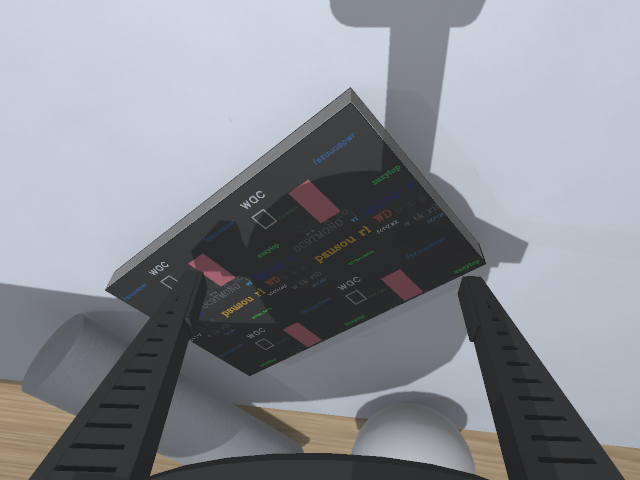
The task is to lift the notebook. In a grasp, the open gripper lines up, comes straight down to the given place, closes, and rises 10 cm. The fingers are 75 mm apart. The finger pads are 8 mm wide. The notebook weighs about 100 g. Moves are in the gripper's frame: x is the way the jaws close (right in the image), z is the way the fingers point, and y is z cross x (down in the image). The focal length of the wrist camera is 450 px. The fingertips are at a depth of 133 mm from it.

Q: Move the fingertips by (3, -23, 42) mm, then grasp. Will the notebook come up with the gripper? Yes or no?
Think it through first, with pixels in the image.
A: Open fingertips: (229, 139) and (457, 141)
Their height above the table: 3 mm
Way in: clear.
The fingers overlap it by 8 mm from their tips.
They meet a corner or a slope.
That's too steep for friction to hold.
Answer: No

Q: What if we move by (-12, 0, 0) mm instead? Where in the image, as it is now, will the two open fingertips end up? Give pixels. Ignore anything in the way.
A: (165, 279) and (417, 284)

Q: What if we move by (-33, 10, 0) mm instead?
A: (106, 298) and (345, 303)
